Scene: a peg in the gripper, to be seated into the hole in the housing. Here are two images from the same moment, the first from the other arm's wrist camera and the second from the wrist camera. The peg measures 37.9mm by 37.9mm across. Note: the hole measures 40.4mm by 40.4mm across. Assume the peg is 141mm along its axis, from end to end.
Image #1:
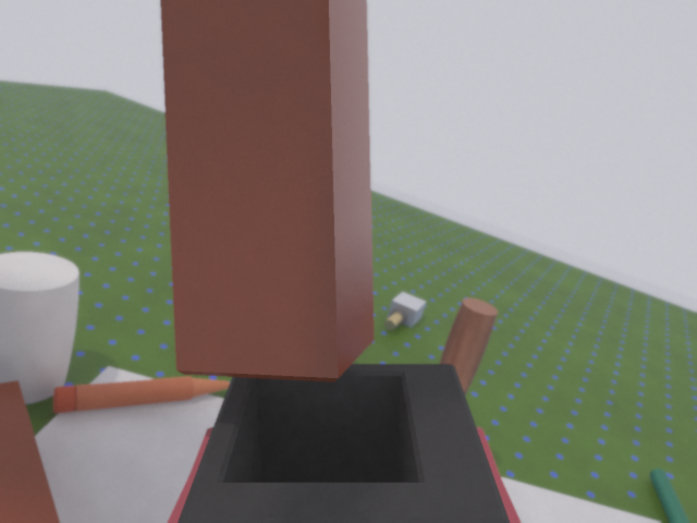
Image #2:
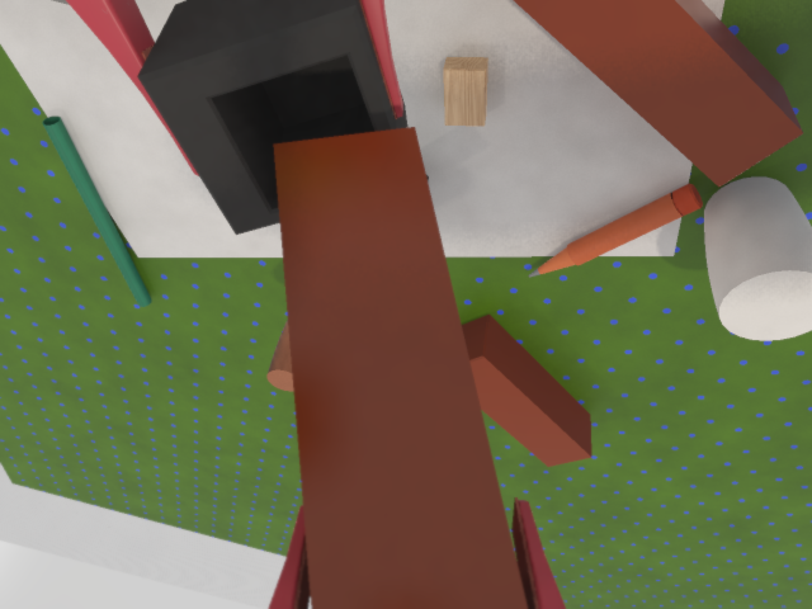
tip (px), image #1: (285, 358)
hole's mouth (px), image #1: (324, 418)
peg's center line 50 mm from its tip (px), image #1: (279, 157)
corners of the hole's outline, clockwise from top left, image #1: (254, 373), (401, 373), (419, 479), (222, 479)
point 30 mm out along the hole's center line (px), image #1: (322, 304)
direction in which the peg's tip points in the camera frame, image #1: [0.02, 1.00, 0.06]
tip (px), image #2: (350, 179)
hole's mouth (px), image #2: (306, 141)
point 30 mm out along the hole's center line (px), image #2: (300, 200)
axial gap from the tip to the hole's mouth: 10.5 mm
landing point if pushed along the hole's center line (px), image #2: (349, 159)
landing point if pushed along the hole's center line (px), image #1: (287, 394)
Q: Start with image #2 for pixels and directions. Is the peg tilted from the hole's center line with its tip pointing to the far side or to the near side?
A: near side
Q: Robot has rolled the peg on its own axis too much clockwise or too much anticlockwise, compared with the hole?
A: clockwise
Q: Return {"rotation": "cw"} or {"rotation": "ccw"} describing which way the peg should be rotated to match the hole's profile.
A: {"rotation": "ccw"}
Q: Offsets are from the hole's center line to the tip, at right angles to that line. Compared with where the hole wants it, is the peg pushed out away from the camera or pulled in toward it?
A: Pushed out
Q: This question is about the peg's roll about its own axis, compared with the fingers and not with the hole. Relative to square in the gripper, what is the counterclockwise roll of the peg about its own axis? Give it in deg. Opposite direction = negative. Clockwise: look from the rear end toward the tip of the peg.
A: -1
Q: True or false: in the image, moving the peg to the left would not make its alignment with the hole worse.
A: True
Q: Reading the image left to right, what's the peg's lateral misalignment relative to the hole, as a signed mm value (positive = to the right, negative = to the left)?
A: +13.3 mm
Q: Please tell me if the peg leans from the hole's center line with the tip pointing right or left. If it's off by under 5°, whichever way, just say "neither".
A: left
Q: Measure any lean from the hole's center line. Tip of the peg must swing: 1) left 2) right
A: 2
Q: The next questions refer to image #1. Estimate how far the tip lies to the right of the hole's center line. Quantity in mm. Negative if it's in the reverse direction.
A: -9.2
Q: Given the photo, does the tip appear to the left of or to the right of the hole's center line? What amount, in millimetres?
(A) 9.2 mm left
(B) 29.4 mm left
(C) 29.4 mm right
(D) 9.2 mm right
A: A
